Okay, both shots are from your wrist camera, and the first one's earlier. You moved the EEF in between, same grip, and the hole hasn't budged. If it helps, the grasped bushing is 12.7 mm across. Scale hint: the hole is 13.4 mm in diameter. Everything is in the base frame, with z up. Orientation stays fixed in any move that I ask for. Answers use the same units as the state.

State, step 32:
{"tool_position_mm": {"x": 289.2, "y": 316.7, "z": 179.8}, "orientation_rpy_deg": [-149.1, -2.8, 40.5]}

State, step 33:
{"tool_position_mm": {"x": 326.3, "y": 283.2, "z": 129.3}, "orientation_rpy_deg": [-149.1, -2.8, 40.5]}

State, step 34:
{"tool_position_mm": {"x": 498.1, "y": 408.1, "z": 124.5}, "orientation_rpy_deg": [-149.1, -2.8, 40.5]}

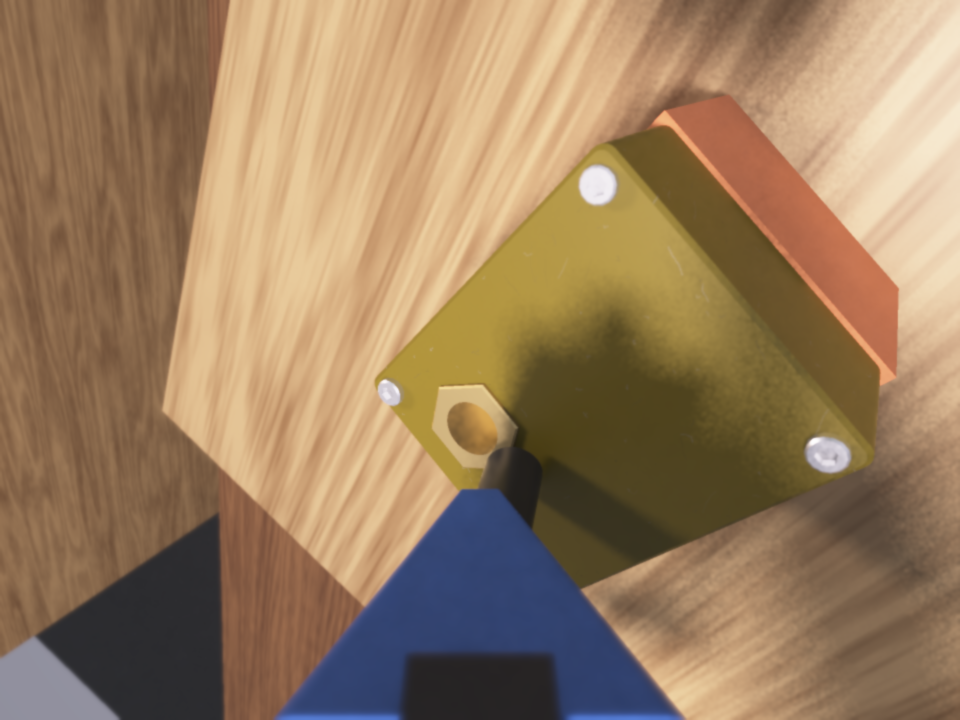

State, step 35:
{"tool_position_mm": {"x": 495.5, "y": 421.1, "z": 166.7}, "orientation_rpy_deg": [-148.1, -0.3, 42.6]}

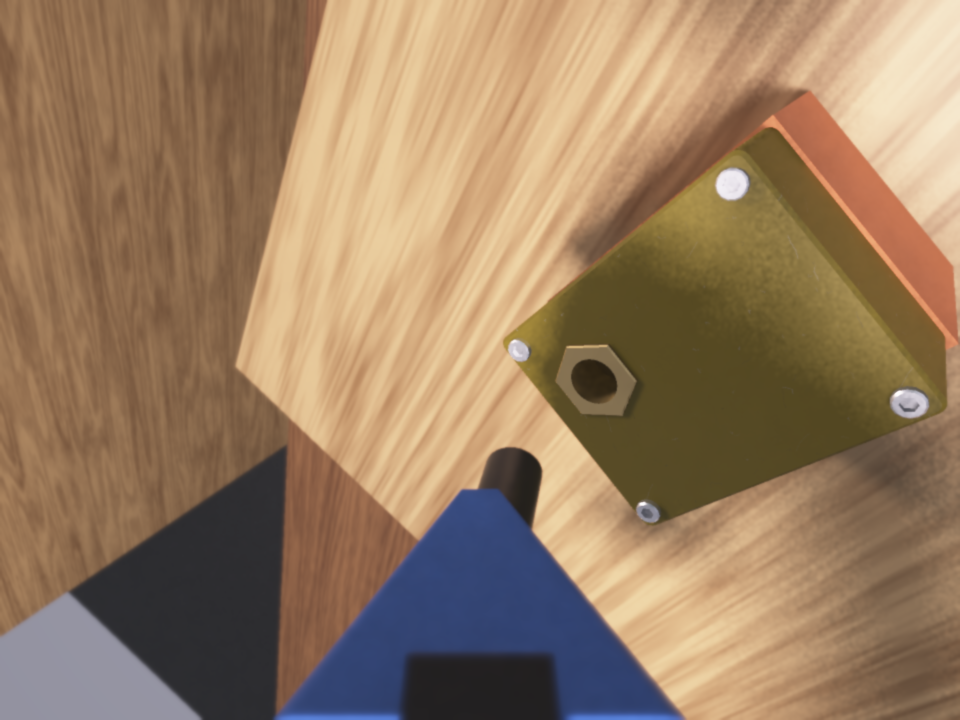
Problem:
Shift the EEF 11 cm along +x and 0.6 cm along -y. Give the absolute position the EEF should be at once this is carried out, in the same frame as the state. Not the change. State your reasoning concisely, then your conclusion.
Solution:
Now at {"x": 495.5, "y": 421.1, "z": 166.7}
Move by {"x": 110.0, "y": -6.0, "z": 0.0}
x: 495.5 + 110.0 = 605.5
y: 421.1 - 6.0 = 415.1
z: 166.7 + 0.0 = 166.7
So: {"x": 605.5, "y": 415.1, "z": 166.7}
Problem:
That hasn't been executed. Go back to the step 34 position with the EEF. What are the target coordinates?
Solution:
{"x": 498.1, "y": 408.1, "z": 124.5}
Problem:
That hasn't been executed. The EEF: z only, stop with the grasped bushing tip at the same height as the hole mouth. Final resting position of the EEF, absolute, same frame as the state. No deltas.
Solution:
{"x": 495.5, "y": 421.1, "z": 122.2}
